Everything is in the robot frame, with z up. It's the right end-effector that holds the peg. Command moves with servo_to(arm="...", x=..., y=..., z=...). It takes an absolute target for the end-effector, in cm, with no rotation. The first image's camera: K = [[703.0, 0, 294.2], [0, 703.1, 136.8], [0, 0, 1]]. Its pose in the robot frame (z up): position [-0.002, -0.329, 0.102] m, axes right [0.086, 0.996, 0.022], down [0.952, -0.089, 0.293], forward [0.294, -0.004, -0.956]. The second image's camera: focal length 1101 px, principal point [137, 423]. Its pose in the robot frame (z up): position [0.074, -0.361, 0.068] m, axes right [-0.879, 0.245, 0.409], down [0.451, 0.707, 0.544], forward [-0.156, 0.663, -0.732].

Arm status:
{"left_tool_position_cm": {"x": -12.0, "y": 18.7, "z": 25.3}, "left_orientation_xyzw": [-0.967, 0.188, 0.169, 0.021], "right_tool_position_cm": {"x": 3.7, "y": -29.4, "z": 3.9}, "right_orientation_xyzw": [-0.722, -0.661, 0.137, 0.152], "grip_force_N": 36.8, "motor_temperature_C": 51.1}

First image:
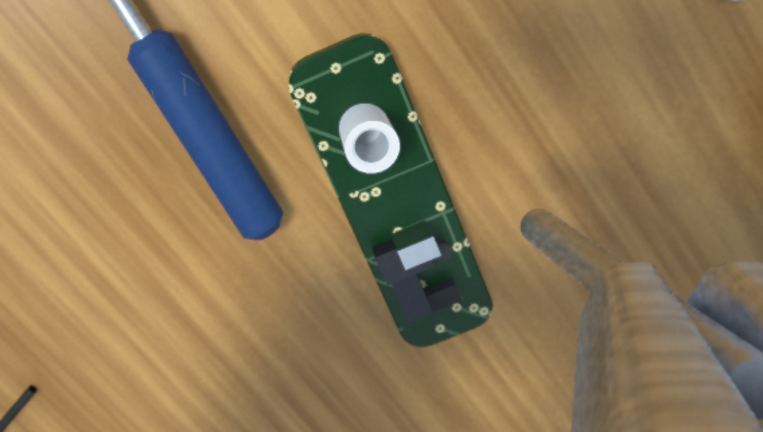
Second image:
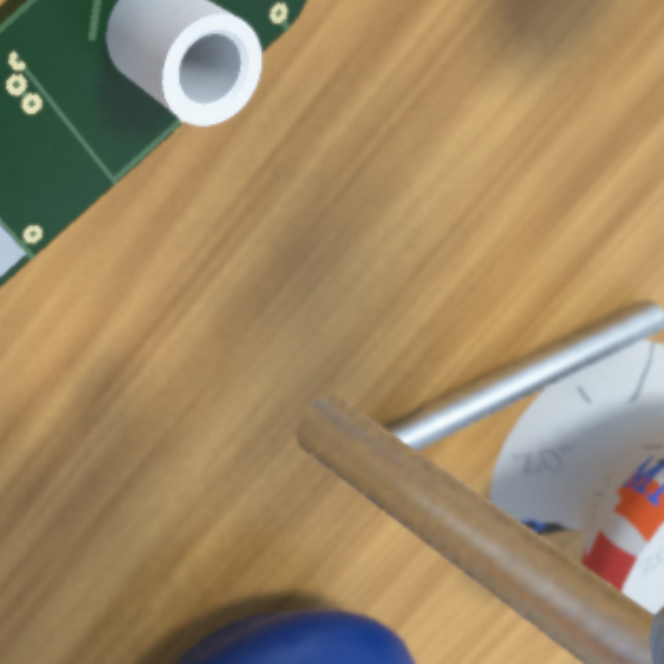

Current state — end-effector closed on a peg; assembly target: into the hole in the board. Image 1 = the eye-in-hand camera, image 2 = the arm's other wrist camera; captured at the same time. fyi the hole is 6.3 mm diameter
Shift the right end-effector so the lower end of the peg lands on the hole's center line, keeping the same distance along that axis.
servo_to(arm="right", x=3.0, y=-31.6, z=3.9)
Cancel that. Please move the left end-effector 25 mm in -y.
servo_to(arm="left", x=-12.0, y=16.2, z=25.3)
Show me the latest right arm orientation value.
[-0.722, -0.661, 0.137, 0.152]
